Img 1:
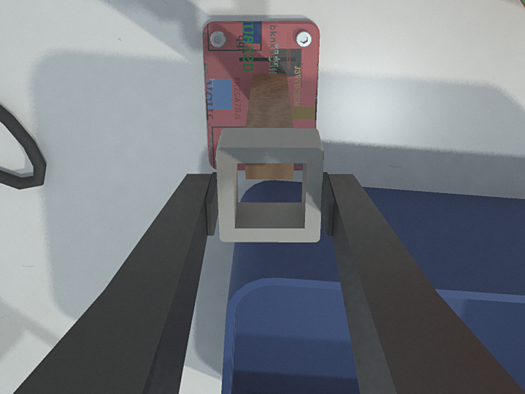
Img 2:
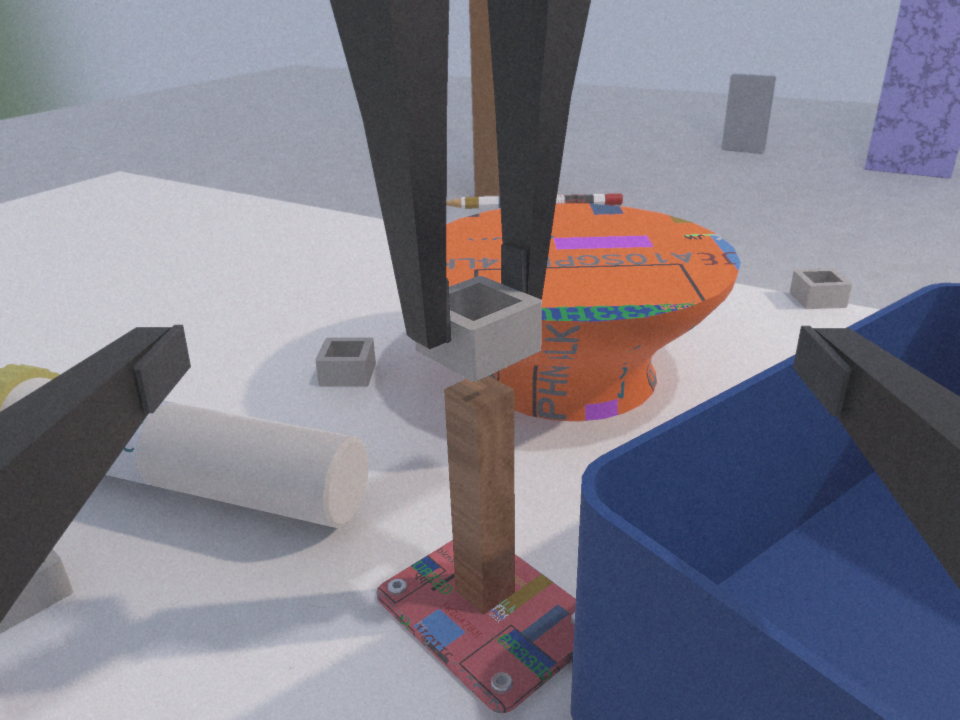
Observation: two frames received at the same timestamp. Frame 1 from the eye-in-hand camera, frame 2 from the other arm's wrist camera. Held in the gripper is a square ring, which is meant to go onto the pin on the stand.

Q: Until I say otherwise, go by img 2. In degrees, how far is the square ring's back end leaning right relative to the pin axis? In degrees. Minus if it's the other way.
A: 0

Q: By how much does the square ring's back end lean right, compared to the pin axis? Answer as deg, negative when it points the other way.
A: 0

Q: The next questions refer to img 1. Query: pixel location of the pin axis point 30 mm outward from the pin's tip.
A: [269, 212]

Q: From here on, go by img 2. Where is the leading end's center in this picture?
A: [478, 350]

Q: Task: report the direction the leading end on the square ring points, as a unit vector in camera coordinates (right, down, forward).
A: [0.03, 0.88, 0.48]

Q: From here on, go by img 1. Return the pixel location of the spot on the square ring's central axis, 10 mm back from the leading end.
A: [269, 191]

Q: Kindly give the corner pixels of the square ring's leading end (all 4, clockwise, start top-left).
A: [221, 127], [319, 127], [315, 215], [224, 214]

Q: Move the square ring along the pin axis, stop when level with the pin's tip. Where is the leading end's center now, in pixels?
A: [270, 156]

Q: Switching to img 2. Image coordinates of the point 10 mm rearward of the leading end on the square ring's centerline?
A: [476, 311]

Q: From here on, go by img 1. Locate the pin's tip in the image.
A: [269, 156]

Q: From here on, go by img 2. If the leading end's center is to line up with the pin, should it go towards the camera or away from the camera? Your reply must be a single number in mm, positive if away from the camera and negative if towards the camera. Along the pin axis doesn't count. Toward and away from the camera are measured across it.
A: 0

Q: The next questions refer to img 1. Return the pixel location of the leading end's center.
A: [269, 173]

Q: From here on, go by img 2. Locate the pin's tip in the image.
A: [479, 389]

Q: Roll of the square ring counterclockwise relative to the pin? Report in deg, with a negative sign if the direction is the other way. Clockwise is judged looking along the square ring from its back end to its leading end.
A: 0

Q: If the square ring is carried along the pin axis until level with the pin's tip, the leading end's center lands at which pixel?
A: [479, 389]

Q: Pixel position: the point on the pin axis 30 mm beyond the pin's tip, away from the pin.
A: [475, 272]

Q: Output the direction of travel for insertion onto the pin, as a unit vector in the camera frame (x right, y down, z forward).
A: [0.03, 0.88, 0.48]
